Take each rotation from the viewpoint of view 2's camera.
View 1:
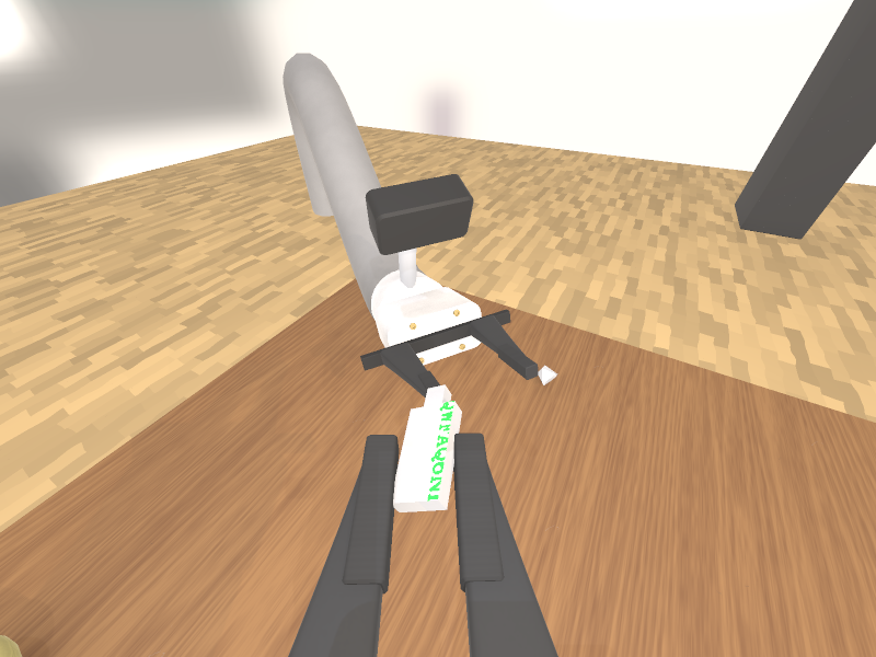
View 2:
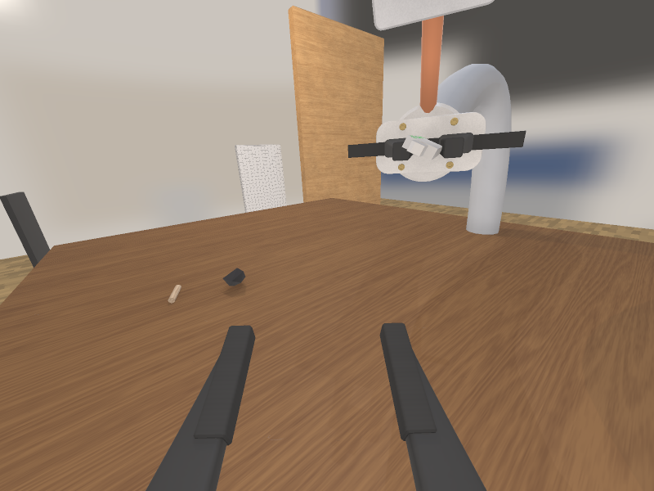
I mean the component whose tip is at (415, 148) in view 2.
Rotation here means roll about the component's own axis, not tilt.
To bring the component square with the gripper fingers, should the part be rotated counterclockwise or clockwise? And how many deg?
counterclockwise, 27°
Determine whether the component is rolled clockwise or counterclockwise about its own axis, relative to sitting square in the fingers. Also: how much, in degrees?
clockwise, 27°
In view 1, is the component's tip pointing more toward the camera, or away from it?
away
